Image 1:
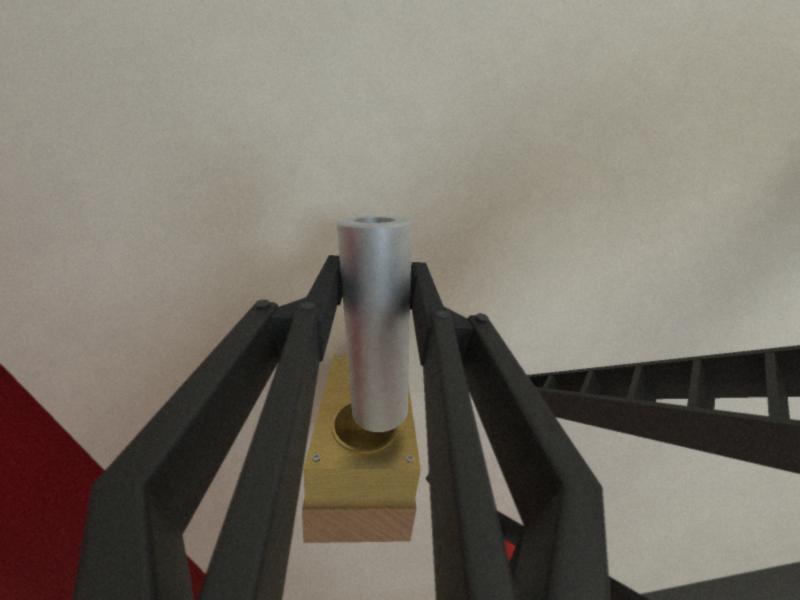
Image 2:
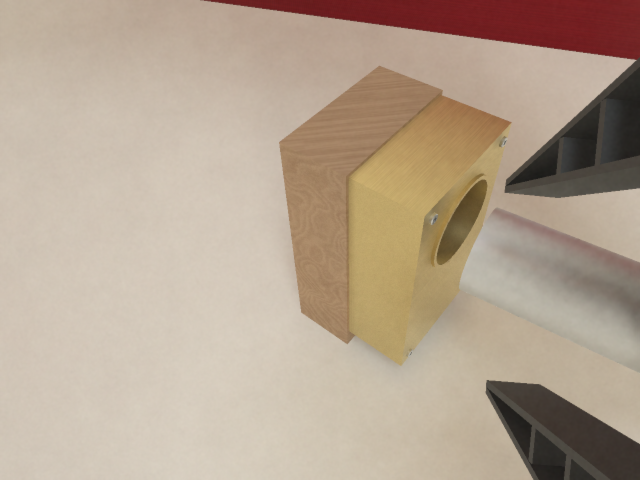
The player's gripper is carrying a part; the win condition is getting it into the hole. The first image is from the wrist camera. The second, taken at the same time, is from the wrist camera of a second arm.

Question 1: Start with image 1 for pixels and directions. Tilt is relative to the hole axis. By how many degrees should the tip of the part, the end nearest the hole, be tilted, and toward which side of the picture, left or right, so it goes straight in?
5.5° to the left
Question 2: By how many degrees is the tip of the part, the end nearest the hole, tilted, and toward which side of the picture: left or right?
5.5° to the right
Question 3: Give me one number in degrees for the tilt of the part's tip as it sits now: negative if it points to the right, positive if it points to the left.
-5.5°
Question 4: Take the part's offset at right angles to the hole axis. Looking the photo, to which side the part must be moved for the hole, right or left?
Left
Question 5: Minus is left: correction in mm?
-8.3 mm
